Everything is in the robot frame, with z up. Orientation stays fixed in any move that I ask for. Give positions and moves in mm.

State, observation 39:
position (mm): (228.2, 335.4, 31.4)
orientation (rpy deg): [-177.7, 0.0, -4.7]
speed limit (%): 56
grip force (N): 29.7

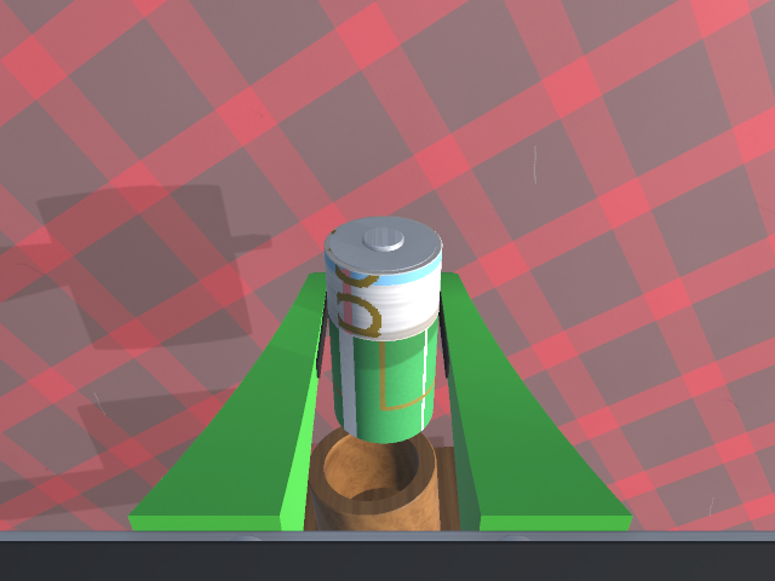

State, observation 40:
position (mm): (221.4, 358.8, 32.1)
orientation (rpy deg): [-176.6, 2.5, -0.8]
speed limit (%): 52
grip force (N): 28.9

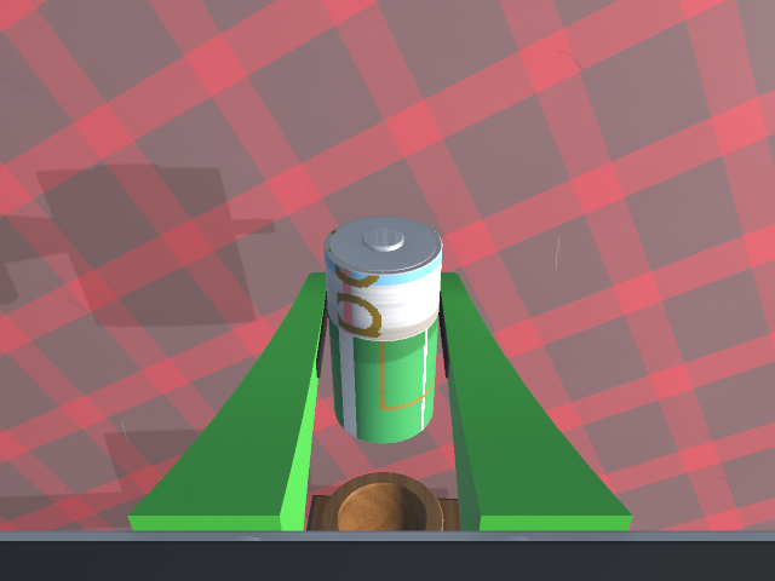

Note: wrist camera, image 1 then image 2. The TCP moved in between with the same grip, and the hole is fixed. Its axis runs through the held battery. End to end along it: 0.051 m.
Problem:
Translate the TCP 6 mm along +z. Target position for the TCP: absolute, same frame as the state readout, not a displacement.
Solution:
(221.4, 358.8, 38.1)
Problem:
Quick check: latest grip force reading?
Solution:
28.9 N
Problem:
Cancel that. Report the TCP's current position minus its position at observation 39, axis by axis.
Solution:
(-6.8, 23.4, 0.7)
